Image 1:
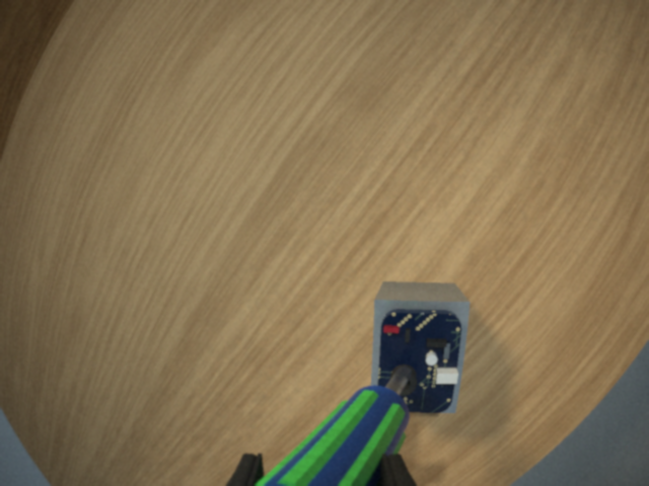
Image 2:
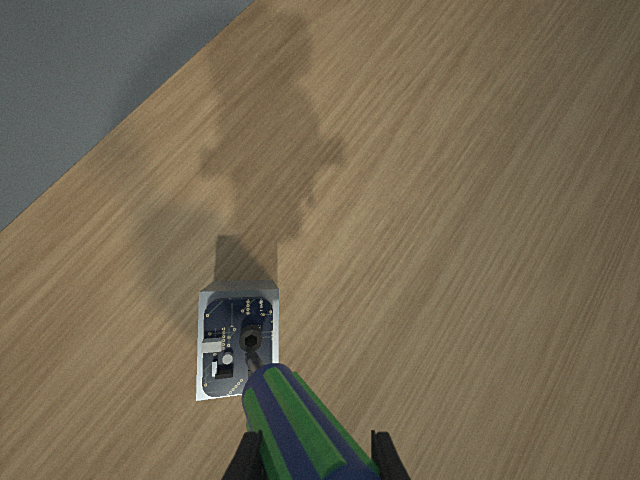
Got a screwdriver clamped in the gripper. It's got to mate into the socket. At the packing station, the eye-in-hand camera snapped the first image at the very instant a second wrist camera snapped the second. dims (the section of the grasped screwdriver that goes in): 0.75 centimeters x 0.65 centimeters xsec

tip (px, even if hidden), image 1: [404, 372]
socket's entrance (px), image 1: [403, 384]
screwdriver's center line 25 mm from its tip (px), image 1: [390, 394]
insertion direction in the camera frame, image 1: [0.25, -0.05, 0.97]
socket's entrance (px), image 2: [250, 341]
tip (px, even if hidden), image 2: [250, 355]
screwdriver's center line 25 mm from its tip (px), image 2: [260, 375]
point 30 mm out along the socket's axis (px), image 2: [250, 362]
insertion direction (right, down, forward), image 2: [-0.25, 0.05, 0.97]
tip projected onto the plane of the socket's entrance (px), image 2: [250, 354]
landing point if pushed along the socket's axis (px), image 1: [404, 370]
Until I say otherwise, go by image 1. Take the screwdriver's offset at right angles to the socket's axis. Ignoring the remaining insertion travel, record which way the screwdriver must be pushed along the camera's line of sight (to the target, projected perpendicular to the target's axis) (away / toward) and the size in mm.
Away, 7.9 mm
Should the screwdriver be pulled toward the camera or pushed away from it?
pushed
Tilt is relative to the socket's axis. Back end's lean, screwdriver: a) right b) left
b
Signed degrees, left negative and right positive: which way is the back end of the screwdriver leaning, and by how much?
-13°
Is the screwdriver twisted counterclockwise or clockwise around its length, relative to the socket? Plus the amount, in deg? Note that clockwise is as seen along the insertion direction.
1° counterclockwise
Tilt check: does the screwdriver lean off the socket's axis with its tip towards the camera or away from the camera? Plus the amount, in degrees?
1° away
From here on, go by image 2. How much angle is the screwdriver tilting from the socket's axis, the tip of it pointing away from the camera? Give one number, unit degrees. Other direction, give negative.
0
